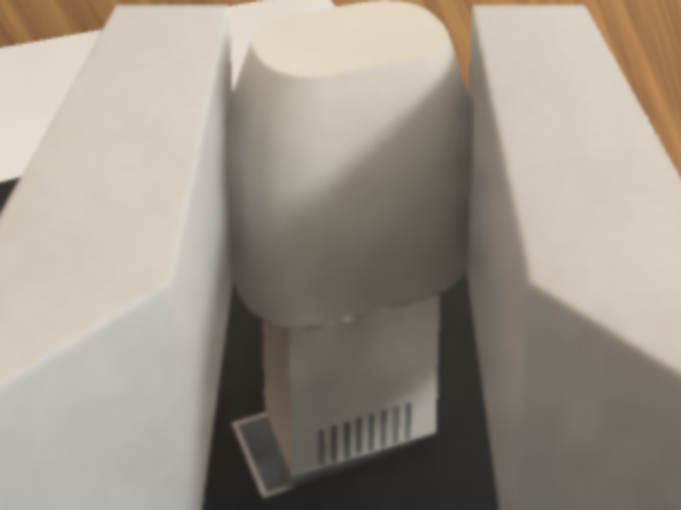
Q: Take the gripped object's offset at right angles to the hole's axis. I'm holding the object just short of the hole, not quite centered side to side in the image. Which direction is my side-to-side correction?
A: Leftward.
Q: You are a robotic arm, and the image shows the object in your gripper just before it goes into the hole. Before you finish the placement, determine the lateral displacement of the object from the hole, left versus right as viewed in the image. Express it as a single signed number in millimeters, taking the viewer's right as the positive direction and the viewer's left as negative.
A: +2 mm
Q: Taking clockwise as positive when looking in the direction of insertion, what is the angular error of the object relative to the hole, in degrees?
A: 2.1°
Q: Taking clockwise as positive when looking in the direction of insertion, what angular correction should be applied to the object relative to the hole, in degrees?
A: -2.1°
